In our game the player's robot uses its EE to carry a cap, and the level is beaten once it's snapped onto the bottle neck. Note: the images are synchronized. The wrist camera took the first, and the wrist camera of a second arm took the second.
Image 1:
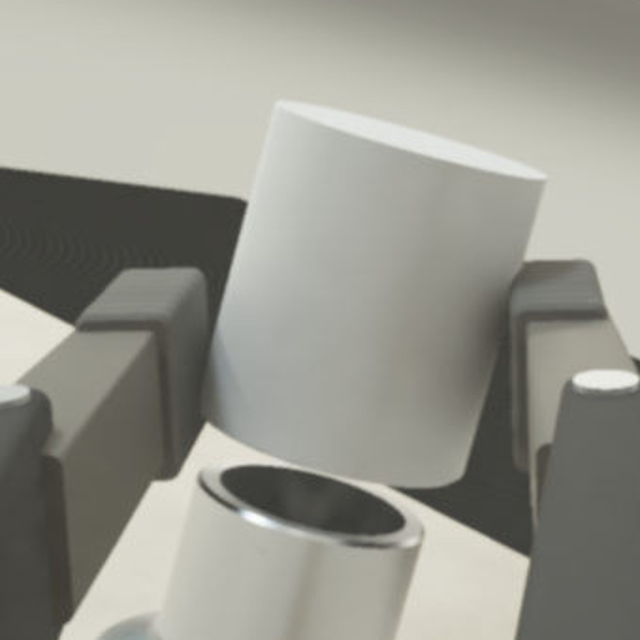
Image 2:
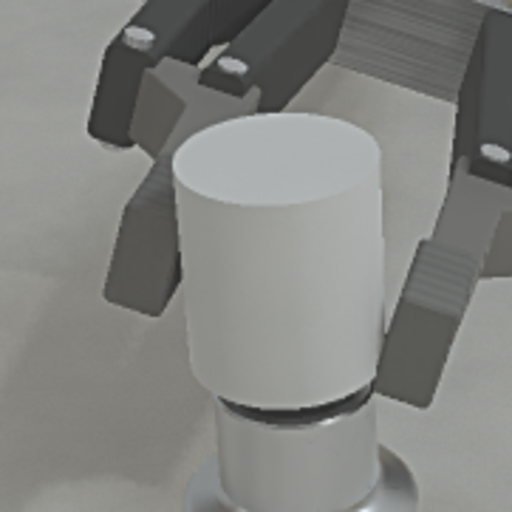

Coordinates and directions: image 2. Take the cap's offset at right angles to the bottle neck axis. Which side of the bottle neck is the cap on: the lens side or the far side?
the lens side

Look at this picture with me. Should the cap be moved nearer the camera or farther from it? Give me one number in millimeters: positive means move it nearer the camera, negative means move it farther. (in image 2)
-2.2 mm
